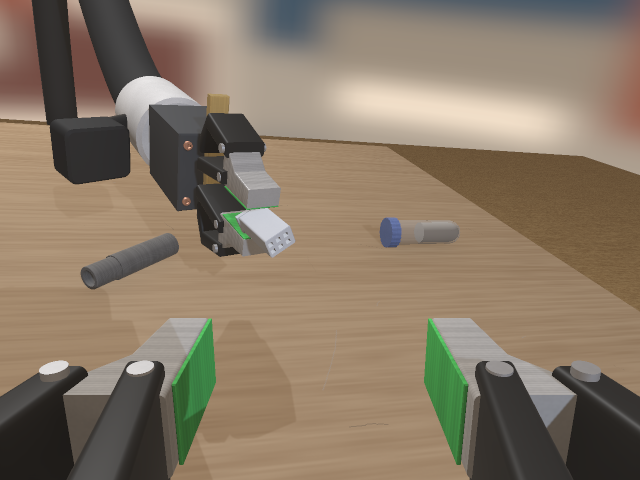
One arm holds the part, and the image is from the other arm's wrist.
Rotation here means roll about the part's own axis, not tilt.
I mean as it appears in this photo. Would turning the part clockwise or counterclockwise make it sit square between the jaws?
Clockwise
